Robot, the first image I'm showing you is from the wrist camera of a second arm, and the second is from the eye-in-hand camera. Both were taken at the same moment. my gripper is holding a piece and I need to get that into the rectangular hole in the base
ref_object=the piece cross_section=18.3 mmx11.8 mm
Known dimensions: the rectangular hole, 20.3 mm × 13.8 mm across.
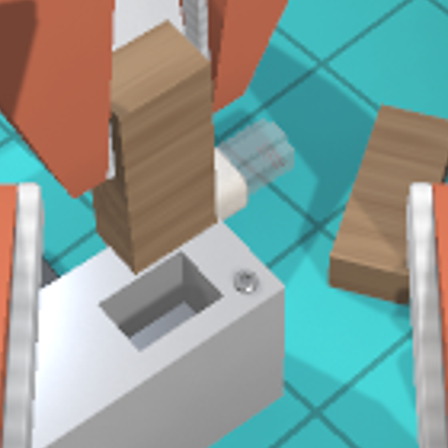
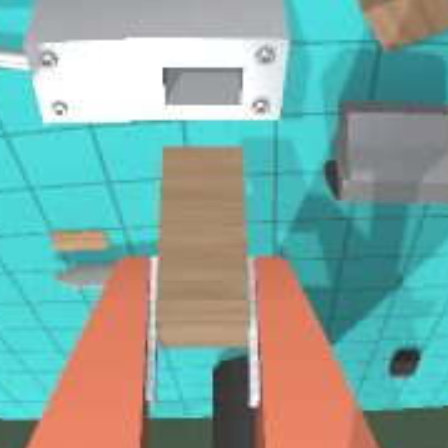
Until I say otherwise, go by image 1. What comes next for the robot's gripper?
Move the piece 0.8 mm to the far side. Then push it straight in.
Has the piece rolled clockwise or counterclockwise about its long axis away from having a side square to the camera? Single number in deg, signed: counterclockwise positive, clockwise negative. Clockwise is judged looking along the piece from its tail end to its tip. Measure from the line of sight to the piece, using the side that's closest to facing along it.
33
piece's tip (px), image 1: (157, 228)
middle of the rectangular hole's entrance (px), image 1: (160, 300)
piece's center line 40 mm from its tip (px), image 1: (144, 85)
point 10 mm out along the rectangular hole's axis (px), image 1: (158, 271)
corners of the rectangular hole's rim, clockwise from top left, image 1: (97, 304), (181, 250), (224, 296), (139, 352)
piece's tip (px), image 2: (202, 163)
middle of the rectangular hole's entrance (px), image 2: (202, 86)
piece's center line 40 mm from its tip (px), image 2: (202, 316)
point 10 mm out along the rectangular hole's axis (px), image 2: (202, 114)
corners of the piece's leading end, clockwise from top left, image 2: (162, 146), (243, 146), (240, 178), (164, 178)
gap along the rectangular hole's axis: 25.1 mm
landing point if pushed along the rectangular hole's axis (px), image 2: (202, 89)
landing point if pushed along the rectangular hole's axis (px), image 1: (163, 303)
